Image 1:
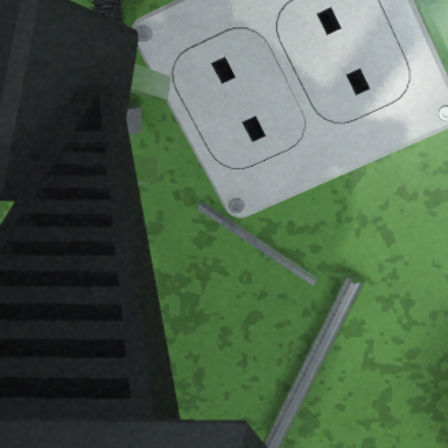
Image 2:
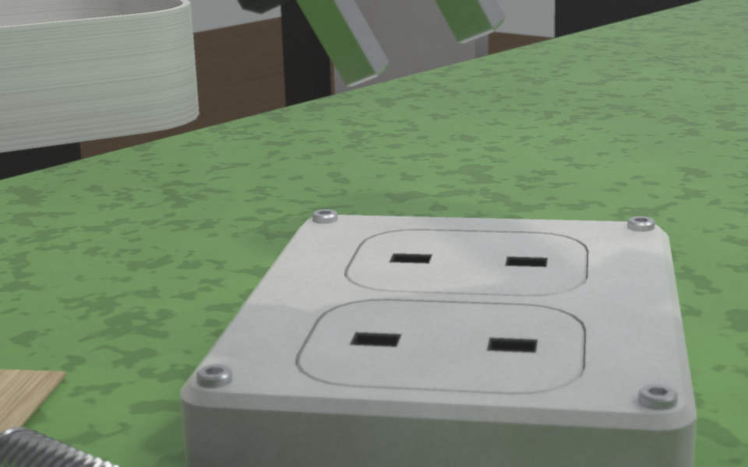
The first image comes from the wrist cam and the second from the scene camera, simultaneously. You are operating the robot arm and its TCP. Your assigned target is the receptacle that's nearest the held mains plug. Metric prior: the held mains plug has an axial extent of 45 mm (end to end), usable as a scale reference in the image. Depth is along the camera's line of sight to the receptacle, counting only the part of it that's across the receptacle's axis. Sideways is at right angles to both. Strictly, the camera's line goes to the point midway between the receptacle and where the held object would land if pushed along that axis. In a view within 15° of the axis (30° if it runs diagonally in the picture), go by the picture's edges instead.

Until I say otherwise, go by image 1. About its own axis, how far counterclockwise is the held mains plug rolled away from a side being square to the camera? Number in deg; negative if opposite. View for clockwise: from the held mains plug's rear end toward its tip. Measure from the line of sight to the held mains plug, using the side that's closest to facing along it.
11

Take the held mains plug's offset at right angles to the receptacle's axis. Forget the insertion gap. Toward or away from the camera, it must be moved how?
Toward the camera

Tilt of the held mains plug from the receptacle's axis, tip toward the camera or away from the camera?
toward

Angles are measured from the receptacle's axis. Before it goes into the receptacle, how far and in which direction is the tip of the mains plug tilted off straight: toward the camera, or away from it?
7° toward the camera

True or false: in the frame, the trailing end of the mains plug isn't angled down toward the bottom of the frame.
True

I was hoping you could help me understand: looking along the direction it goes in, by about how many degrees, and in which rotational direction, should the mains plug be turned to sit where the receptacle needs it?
24° counterclockwise

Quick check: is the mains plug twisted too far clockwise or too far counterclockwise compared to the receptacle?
clockwise
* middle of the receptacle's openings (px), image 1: (238,100)
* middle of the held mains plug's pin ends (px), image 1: (158,129)
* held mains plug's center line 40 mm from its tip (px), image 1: (11,92)
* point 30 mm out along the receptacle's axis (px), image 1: (203,116)
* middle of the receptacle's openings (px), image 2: (443,342)
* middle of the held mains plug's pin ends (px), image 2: (424,55)
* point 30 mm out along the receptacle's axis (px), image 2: (440,161)
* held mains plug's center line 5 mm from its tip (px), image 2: (407,25)
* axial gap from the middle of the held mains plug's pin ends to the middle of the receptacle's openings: 4.71 cm
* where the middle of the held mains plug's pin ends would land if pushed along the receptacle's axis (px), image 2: (429,353)
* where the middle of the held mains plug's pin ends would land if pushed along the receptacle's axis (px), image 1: (224,101)

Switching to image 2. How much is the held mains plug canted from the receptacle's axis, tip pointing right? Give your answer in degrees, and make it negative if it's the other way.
28
